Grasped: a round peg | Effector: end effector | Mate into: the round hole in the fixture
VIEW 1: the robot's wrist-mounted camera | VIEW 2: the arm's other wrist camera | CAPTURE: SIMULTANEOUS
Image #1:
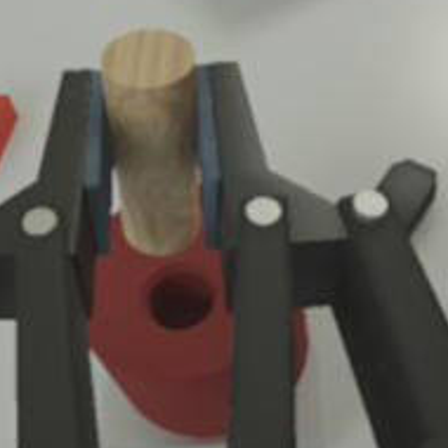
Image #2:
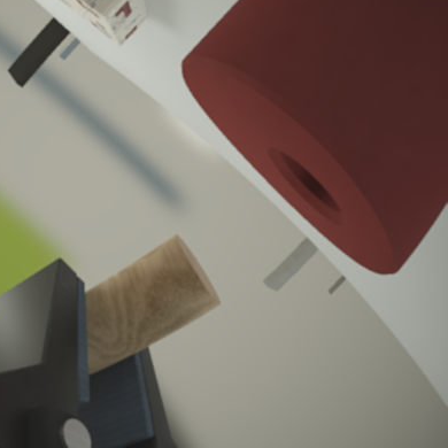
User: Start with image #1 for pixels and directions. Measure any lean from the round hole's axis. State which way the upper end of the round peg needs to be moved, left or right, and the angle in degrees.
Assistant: Left, 10 degrees

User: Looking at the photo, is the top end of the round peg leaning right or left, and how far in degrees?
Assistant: Right, 10°

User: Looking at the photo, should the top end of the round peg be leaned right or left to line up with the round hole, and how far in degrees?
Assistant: Left, 10°

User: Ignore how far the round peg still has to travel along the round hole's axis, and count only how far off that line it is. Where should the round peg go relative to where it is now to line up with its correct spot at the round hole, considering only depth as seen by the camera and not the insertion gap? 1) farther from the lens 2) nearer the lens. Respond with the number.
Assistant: 2

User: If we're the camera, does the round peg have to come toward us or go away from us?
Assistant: toward us

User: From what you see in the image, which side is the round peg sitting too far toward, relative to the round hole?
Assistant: The right
